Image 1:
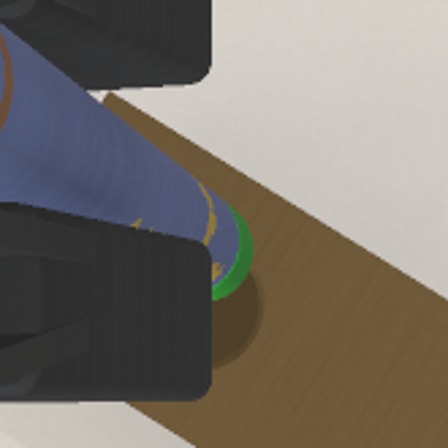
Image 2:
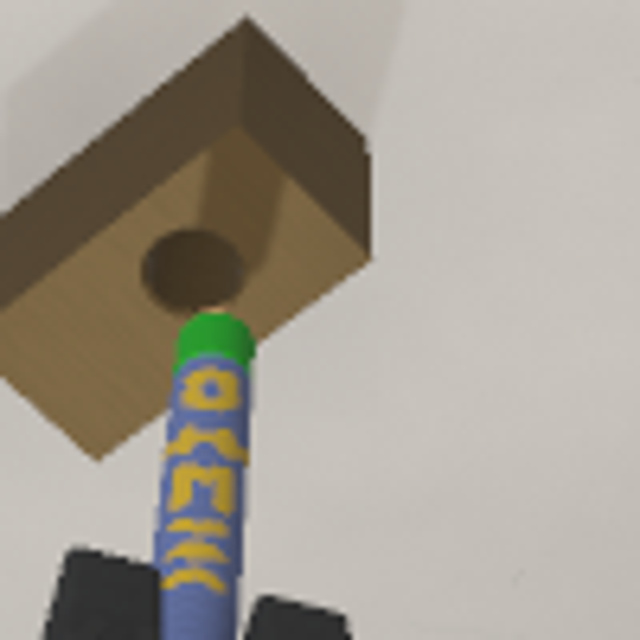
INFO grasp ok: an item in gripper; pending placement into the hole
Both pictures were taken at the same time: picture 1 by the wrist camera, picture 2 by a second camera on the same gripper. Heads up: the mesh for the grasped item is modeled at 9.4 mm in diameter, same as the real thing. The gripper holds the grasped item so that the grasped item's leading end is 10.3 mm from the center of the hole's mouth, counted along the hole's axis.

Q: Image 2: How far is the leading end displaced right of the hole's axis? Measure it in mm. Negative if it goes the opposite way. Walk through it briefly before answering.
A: Leading end at (216, 341), hole at (193, 273)
Gap along the axis ≈ 10.3 mm
Pushed straight in, it lands at (220, 297)
Its miss has a component of 28.6 px right
Scale that way ≈ 8.08 px/mm
Offset = 28.6 / 8.08 = 3.5 mm
=> 3.5

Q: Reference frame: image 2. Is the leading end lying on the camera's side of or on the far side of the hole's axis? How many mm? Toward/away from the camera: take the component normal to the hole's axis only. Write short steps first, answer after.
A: Leading end at (216, 341), hole at (193, 273)
Gap along the axis ≈ 10.3 mm
Pushed straight in, it lands at (220, 297)
Its miss has a component of 20.8 px away from the camera
Scale that way ≈ 6.93 px/mm
Offset = 20.8 / 6.93 = 3.0 mm
=> Far side, 3.0 mm

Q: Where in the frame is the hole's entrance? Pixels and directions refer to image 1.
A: (196, 302)

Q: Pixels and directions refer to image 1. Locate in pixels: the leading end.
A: (203, 250)

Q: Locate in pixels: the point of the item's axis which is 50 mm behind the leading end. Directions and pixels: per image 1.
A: (86, 182)

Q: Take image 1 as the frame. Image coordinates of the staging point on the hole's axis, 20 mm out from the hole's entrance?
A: (160, 288)

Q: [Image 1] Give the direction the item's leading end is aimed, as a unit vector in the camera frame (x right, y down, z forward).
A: [0.07, 0.00, 1.00]

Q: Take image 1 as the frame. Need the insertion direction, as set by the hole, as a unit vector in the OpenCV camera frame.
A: [0.07, 0.00, 1.00]

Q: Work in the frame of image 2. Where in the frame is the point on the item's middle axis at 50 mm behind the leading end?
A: (193, 604)

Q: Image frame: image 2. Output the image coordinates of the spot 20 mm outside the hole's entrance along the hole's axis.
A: (184, 361)

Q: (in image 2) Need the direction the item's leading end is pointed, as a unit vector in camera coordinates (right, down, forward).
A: [0.06, -0.55, 0.83]

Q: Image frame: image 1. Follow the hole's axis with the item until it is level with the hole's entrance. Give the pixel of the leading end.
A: (220, 260)
